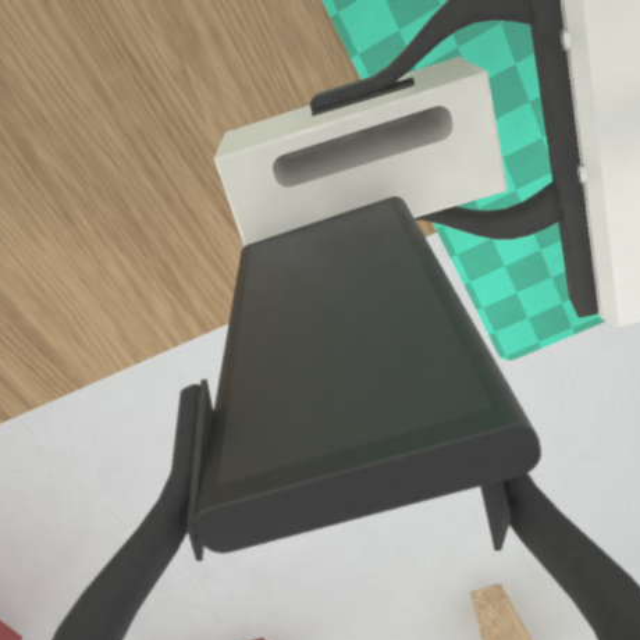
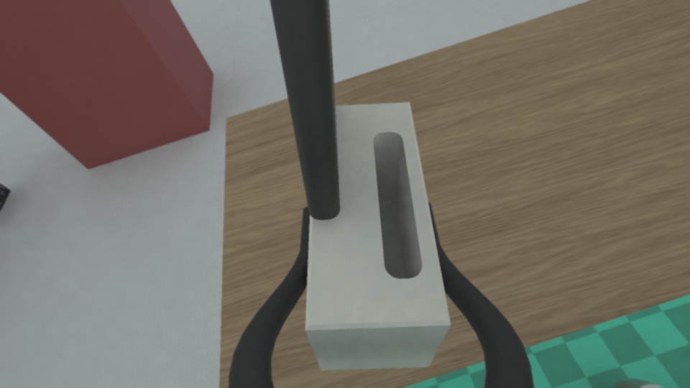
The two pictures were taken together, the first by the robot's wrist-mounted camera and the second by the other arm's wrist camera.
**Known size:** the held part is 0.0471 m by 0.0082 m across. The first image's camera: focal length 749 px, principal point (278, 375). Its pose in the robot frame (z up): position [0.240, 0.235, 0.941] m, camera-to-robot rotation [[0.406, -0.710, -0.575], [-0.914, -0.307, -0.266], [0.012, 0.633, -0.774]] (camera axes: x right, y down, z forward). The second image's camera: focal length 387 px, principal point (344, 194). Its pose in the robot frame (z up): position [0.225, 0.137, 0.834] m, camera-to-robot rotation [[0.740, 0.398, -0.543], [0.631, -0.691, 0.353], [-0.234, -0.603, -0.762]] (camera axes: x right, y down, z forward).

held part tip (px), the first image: (323, 234)
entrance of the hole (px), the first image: (361, 147)
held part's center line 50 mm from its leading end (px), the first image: (333, 301)
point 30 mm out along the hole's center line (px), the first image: (371, 175)
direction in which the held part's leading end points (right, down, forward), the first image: [0.01, -0.46, 0.89]
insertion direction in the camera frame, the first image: [0.02, -0.47, 0.88]
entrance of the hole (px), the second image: (394, 195)
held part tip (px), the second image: (323, 151)
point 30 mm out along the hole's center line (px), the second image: (403, 107)
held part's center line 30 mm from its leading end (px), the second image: (313, 61)
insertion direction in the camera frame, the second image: [0.04, 0.60, 0.80]
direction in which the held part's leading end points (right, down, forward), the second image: [0.03, 0.59, 0.81]
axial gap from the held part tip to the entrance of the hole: 1 mm
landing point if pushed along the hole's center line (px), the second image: (323, 154)
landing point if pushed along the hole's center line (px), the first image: (322, 233)
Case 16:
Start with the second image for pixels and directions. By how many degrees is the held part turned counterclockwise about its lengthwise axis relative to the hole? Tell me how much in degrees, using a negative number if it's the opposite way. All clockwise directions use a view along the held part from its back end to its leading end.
1
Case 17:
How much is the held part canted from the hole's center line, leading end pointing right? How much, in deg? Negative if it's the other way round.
-1
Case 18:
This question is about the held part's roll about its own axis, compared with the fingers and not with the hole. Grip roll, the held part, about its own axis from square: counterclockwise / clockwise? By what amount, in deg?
counterclockwise, 15°
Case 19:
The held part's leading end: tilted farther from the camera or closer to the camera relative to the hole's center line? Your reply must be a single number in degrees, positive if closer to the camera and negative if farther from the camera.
-1
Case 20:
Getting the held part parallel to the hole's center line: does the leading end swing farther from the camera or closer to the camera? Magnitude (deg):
closer, 1°
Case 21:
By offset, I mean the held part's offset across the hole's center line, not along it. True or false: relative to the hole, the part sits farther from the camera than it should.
True
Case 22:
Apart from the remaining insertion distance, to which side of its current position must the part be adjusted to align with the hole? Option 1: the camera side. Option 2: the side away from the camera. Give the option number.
1
